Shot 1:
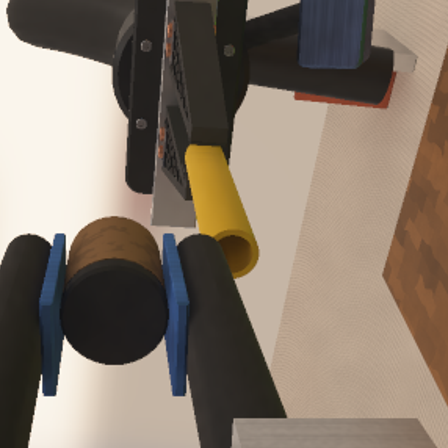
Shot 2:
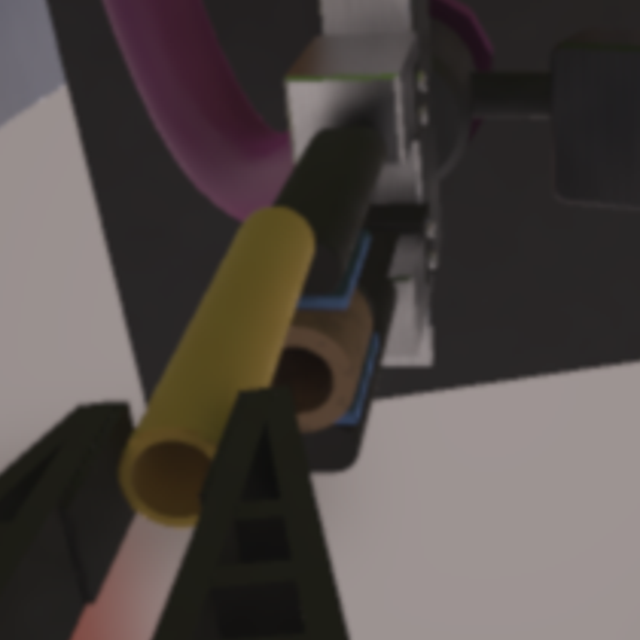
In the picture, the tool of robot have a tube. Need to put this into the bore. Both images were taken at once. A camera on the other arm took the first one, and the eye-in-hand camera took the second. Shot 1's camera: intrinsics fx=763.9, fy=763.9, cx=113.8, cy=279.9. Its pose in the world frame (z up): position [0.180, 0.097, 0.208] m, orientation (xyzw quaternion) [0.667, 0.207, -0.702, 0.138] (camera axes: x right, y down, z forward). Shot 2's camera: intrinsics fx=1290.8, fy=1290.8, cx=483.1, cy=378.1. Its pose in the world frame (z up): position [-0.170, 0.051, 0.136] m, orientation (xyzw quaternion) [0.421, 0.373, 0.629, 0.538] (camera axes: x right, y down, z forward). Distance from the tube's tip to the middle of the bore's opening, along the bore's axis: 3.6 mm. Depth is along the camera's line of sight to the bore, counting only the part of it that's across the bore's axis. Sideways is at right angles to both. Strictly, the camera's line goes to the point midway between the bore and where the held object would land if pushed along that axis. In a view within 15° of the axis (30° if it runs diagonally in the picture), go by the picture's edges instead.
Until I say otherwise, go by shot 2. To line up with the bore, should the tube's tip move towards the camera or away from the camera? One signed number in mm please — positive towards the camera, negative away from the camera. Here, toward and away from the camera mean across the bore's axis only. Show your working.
Shot 2: tip at [276, 243], bore at [296, 380]
Shot 1: tip at [231, 254], bore at [114, 260]
Let g be the gap along the axis, d the offset away from shot 2's camera, and s the offset to the right in shot 2
s ≈ -11.9 mm
In shot 2 it looks -19.1 mm out along the axis: 0.46 g + 0.88 d + 0.05 s = -19.1
In shot 1 it looks 1.3 mm out along the axis: 0.35 g - 0.43 d + 0.83 s = 1.3
Solving: g = 3.7 mm, d = -23.0 mm
Final answer: -23.0

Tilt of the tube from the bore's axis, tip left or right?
Left

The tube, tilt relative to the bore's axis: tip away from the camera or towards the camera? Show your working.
If it were straight, the tube would be seen about 23° from end-on
It's seen about 20° from end-on
Its tail end leans 23 - 20 = 3° towards the camera, so its tip points away from the camera
Final answer: Away
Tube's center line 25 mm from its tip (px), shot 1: [220, 215]
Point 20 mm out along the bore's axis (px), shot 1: [114, 230]
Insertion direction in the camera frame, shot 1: [0.00, 0.38, -0.93]
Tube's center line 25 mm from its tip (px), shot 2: [252, 298]
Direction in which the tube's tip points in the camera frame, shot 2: [-0.01, -0.41, 0.91]
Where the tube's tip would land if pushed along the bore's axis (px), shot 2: [280, 235]
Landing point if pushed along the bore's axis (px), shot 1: [234, 260]
